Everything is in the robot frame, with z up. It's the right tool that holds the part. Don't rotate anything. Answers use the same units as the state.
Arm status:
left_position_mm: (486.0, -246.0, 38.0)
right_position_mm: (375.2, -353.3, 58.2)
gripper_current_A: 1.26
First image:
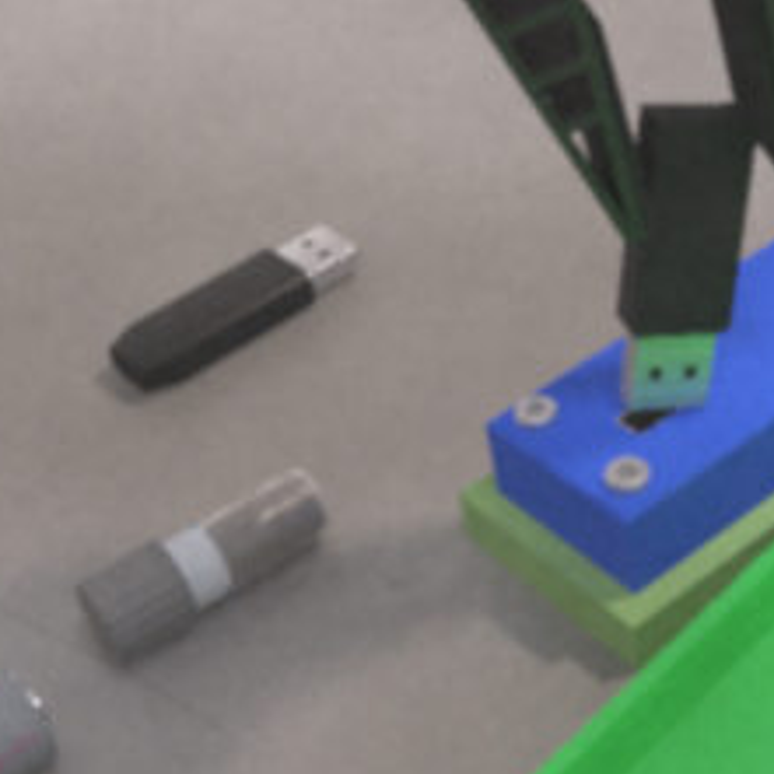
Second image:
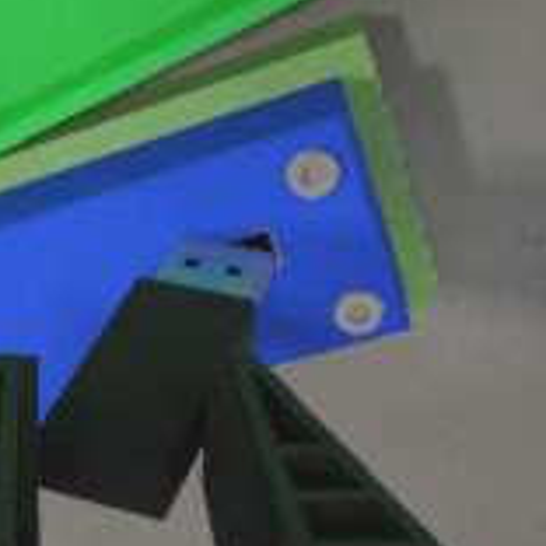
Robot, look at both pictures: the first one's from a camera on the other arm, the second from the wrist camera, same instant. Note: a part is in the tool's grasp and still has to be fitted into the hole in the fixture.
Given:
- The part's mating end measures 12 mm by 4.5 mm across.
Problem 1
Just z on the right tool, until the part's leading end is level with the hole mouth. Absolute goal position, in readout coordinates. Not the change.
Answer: (375.2, -353.3, 56.3)
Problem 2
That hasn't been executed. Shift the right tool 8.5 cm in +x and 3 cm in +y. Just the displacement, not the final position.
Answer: (85.0, 30.0, 0.0)
